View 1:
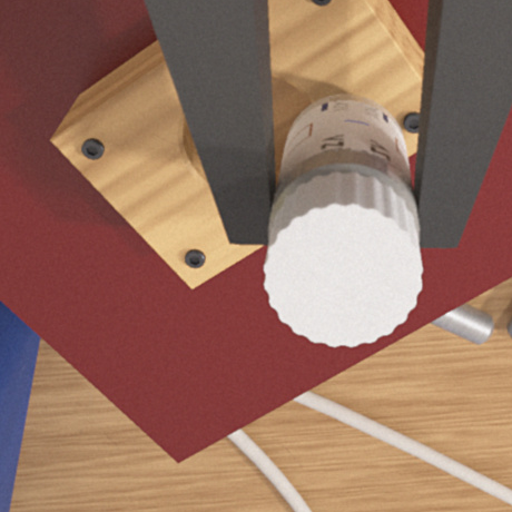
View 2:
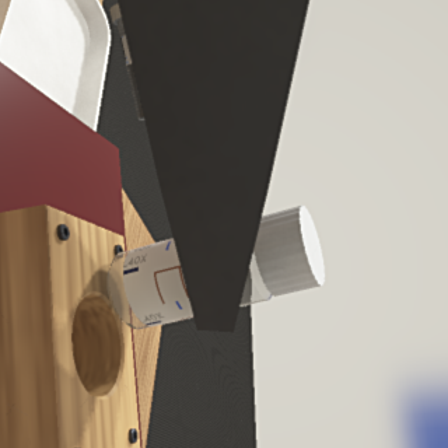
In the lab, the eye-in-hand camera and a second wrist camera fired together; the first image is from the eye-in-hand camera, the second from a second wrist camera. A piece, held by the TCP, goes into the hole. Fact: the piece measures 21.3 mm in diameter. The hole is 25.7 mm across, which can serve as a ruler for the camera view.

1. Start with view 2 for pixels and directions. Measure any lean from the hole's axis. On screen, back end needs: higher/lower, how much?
Lower, 5°
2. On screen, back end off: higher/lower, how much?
Higher, 5°
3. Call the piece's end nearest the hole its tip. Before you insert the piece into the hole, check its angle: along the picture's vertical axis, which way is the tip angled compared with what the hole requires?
Down
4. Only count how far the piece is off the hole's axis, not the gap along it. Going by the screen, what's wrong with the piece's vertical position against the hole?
It's high
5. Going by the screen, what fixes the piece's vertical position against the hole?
Bring it lower
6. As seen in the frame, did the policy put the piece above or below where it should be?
Above
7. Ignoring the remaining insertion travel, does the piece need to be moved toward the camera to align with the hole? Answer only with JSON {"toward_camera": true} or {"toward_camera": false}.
{"toward_camera": true}
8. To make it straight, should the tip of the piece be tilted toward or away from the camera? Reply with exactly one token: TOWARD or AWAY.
TOWARD
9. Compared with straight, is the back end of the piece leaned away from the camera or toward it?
Toward the camera
